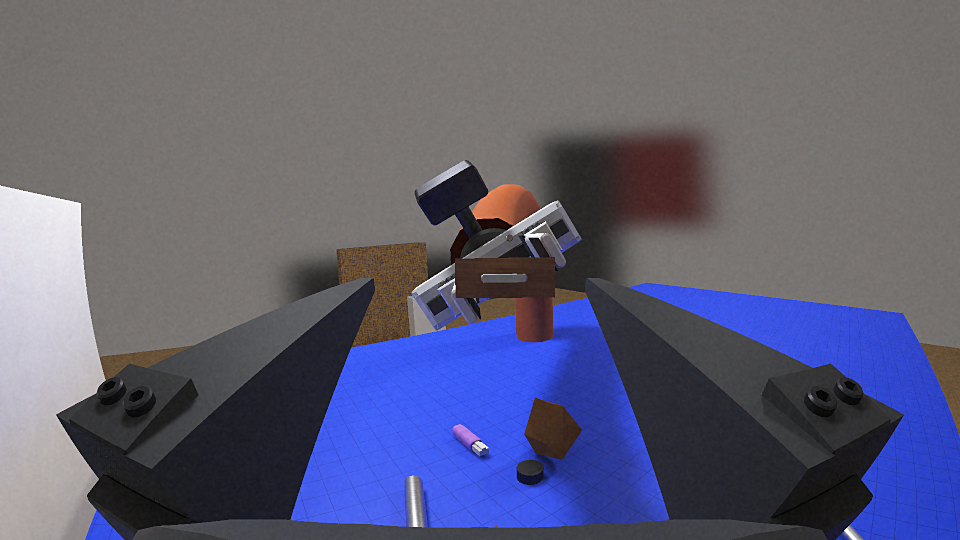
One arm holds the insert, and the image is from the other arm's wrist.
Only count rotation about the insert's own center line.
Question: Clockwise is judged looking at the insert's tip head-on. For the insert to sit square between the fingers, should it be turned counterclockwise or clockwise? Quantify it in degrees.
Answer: counterclockwise, 31.5°
